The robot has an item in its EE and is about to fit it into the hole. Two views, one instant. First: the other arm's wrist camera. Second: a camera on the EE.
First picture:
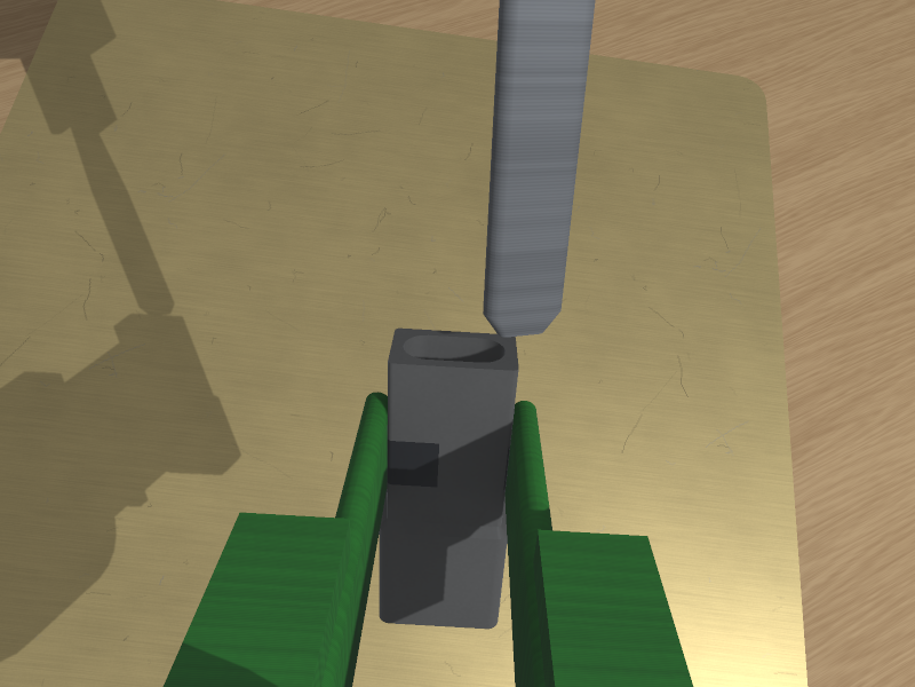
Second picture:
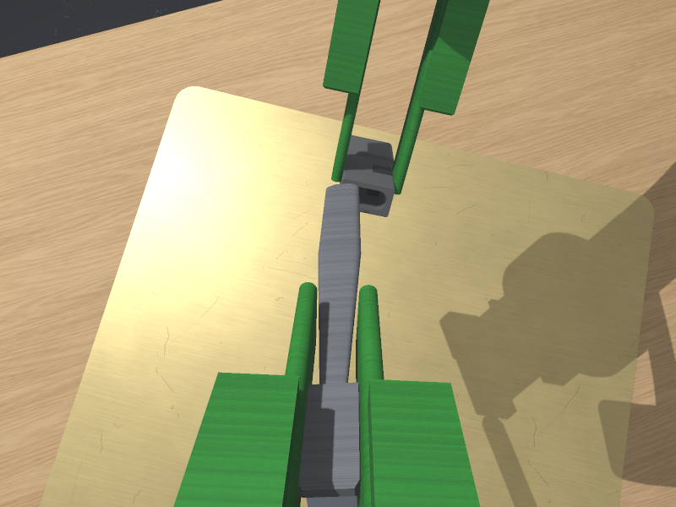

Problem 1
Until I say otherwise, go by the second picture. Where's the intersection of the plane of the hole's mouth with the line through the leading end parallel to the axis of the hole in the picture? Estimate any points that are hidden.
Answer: (343, 180)

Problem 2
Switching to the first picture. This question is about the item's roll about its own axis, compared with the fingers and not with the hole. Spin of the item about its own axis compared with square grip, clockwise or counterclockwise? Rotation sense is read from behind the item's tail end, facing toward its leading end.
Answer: counterclockwise

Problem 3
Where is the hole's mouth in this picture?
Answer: (454, 348)

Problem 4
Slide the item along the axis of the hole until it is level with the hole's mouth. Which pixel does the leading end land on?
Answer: (516, 368)

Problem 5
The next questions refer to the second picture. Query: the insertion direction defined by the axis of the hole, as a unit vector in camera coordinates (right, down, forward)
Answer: [0.05, -0.47, 0.88]

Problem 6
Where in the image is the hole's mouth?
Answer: (365, 198)

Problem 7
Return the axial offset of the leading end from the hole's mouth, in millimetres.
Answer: 7.1 mm

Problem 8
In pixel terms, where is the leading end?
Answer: (342, 186)

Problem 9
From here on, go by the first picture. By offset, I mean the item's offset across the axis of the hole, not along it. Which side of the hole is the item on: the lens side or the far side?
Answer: the lens side

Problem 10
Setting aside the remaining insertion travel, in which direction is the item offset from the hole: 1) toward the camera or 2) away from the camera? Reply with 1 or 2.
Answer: 1

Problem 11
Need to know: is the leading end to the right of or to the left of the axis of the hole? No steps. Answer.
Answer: right

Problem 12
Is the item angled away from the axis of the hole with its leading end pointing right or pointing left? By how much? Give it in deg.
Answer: right, 1.3°

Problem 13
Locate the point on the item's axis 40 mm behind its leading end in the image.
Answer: (540, 85)

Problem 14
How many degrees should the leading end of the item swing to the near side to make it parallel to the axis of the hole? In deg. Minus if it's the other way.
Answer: 0.1

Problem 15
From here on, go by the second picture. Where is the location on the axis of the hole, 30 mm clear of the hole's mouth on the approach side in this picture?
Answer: (365, 228)

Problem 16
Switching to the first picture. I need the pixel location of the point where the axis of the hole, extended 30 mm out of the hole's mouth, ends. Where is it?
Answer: (463, 186)

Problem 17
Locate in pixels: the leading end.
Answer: (520, 332)

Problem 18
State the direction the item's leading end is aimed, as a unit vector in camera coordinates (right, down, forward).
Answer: [-0.03, 0.88, 0.48]

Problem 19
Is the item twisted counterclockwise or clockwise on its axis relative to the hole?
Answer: counterclockwise

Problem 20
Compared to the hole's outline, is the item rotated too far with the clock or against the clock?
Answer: against

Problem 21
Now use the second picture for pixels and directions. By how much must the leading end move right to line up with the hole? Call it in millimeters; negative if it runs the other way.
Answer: 10.0

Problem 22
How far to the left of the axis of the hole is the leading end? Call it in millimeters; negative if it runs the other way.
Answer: 10.0
